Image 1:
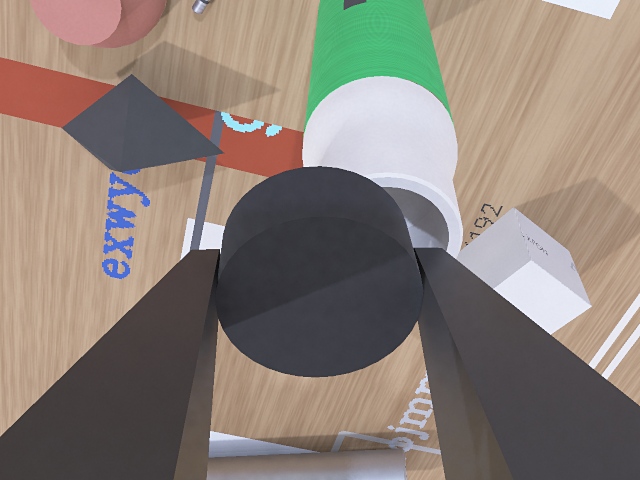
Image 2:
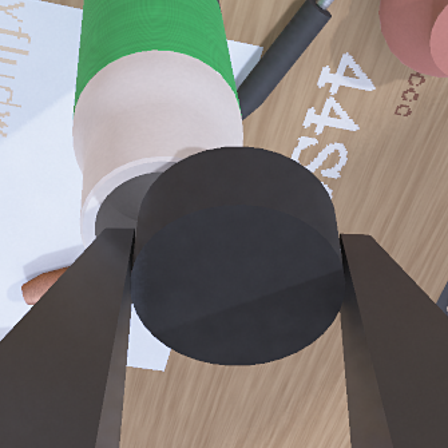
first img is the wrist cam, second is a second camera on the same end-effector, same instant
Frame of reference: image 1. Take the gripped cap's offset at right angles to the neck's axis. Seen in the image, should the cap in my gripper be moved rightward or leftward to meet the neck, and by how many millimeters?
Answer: Rightward, 11.4 mm
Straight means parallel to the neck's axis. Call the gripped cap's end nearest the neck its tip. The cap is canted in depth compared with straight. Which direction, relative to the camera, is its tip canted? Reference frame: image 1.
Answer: Away from the camera
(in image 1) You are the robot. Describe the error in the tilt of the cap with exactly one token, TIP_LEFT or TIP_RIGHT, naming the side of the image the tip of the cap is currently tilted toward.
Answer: TIP_LEFT
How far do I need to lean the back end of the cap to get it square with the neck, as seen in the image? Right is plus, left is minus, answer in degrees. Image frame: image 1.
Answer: -5°
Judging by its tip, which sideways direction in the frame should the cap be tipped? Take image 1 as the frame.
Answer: Right
